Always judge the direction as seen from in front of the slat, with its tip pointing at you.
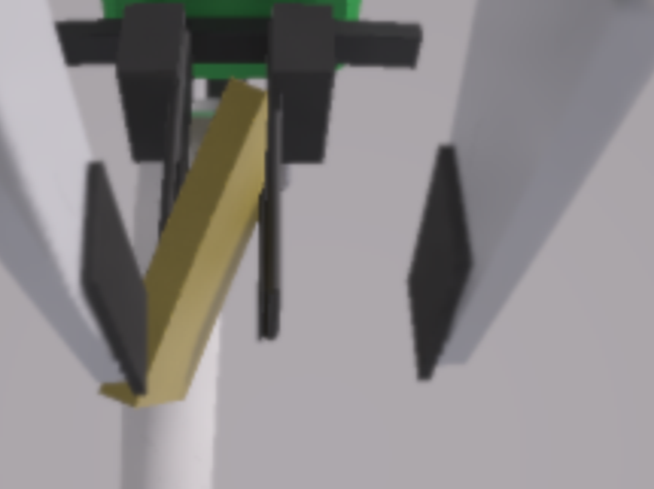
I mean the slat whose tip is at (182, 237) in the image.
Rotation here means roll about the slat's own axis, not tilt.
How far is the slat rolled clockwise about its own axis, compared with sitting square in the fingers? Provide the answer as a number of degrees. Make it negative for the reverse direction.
21
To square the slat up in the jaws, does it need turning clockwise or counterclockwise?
Counterclockwise
